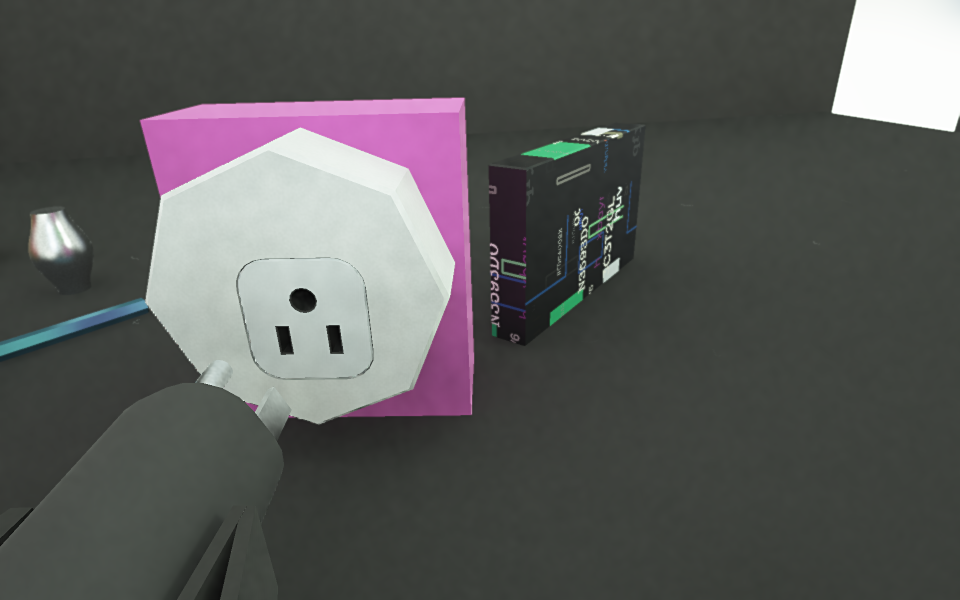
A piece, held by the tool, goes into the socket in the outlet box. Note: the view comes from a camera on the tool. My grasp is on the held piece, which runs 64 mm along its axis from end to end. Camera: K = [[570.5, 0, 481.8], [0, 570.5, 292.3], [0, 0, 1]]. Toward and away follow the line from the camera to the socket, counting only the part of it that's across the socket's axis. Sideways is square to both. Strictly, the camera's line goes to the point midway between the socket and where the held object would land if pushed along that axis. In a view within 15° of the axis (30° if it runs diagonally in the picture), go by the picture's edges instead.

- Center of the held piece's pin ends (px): [239, 391]
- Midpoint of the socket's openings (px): [306, 322]
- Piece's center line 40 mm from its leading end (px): [133, 556]
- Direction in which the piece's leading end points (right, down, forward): [-0.03, -0.41, 0.91]
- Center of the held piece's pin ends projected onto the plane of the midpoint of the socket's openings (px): [286, 323]
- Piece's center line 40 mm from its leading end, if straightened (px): [122, 558]
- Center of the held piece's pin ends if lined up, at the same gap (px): [263, 389]

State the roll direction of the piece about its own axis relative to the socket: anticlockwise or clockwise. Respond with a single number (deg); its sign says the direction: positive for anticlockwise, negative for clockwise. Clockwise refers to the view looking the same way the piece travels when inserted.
24

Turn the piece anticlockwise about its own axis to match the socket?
No

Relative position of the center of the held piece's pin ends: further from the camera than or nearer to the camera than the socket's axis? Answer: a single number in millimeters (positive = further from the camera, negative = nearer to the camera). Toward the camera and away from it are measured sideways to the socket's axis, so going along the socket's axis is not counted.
3.4

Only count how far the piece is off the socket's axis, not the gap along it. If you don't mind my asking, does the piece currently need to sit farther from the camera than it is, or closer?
closer

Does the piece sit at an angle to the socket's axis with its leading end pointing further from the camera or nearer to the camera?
Further

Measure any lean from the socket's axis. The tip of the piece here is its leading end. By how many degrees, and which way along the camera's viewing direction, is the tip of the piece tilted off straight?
2° away from the camera

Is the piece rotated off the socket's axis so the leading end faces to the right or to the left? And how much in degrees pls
Left, 2 deg

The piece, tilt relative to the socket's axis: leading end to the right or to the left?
Left
